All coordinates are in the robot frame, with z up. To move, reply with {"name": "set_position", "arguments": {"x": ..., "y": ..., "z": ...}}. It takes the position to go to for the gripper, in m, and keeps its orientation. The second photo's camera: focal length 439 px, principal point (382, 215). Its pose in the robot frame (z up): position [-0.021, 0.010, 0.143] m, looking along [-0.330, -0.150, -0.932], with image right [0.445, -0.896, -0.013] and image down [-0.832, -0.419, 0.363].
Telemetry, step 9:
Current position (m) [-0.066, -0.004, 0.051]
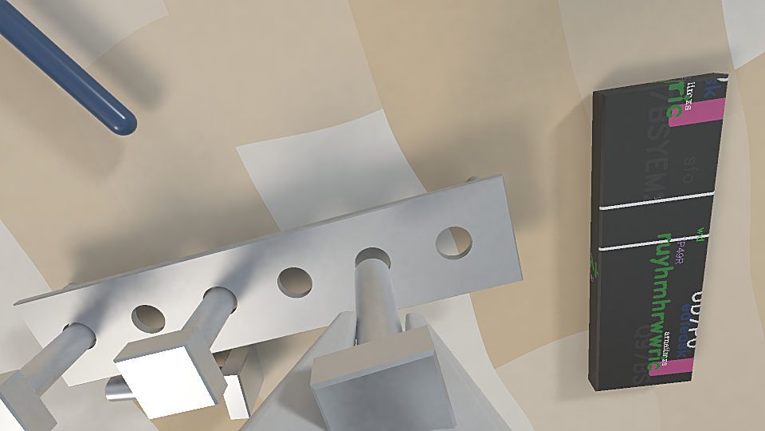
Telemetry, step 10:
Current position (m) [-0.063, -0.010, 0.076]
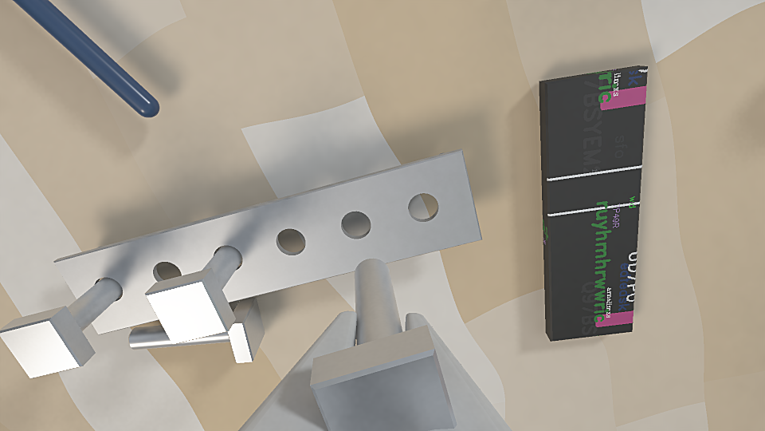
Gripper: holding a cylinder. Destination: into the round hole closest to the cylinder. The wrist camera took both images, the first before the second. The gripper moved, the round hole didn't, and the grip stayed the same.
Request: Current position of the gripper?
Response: [-0.063, -0.010, 0.076]

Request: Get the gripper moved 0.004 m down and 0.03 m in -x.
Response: {"name": "set_position", "arguments": {"x": -0.093, "y": -0.010, "z": 0.072}}

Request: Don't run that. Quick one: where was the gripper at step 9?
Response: [-0.066, -0.004, 0.051]
